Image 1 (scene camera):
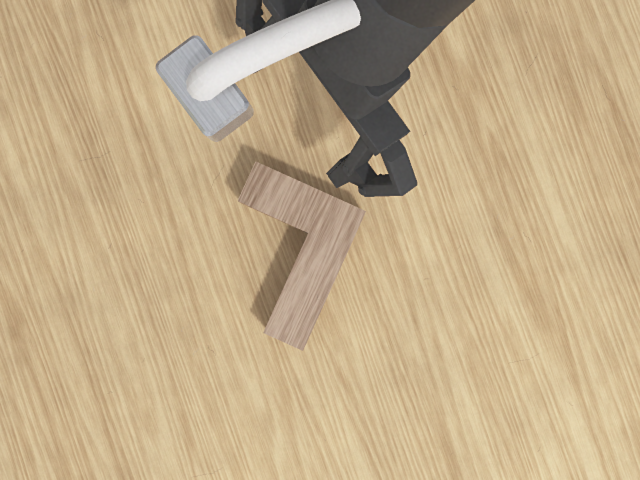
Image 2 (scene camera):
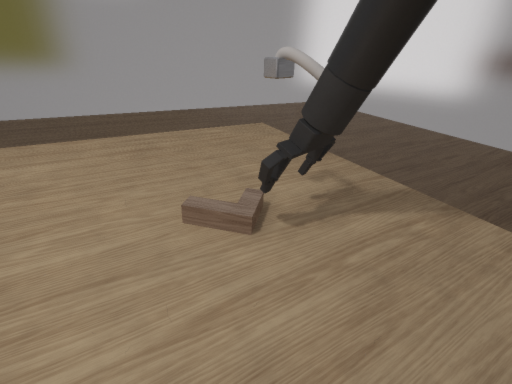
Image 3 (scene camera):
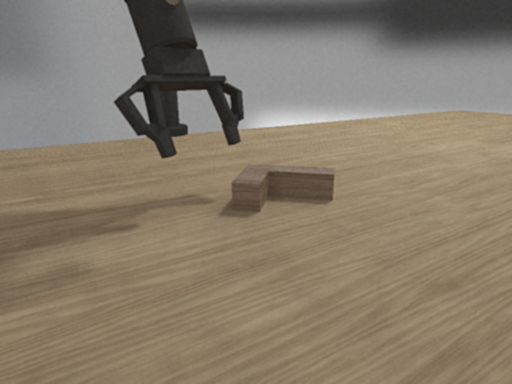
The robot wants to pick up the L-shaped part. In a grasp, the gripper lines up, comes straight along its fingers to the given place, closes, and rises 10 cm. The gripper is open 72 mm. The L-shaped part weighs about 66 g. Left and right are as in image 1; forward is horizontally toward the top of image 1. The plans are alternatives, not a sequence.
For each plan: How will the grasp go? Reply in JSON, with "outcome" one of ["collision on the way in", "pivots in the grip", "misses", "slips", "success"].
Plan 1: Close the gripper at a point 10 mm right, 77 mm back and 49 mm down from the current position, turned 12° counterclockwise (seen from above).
{"outcome": "collision on the way in"}
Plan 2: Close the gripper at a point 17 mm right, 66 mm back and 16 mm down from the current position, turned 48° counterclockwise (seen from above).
{"outcome": "misses"}
